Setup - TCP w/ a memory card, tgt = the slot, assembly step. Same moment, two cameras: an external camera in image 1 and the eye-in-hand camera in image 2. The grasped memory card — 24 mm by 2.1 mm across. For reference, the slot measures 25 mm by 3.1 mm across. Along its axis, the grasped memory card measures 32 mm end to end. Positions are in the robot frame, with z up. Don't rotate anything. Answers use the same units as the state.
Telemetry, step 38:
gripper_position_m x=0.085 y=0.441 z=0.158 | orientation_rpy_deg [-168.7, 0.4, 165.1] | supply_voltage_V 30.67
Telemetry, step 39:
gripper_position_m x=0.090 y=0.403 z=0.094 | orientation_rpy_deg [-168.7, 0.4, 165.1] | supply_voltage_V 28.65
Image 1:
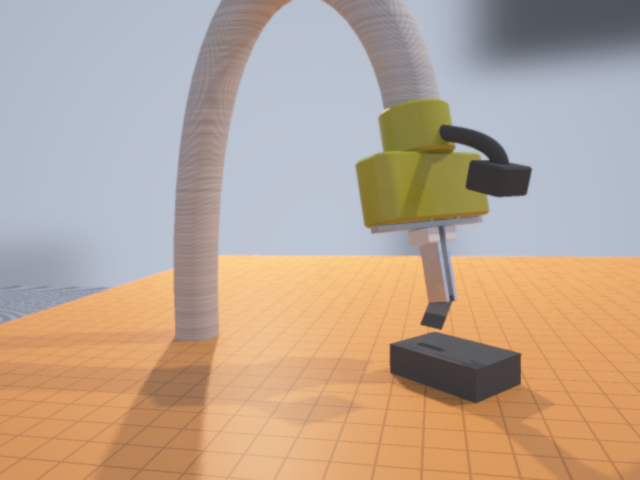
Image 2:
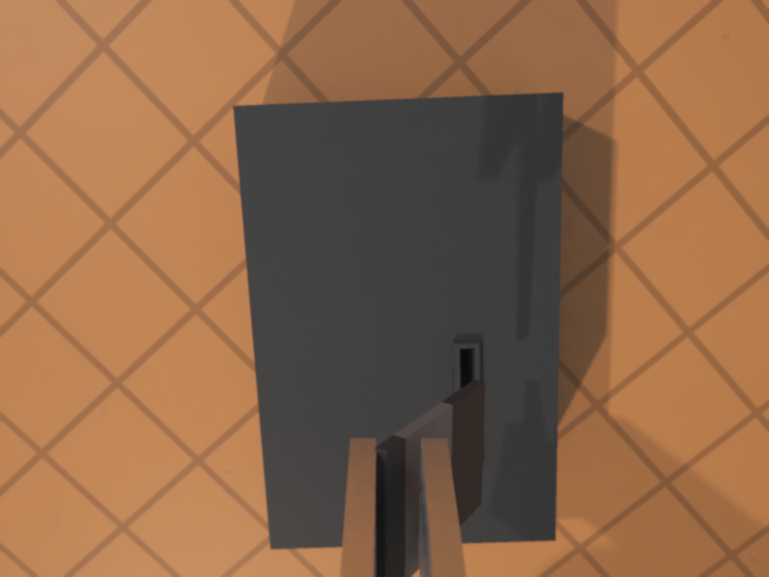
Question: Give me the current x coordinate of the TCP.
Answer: 0.090 m
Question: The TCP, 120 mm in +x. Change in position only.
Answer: x=0.120 y=0.000 z=0.000
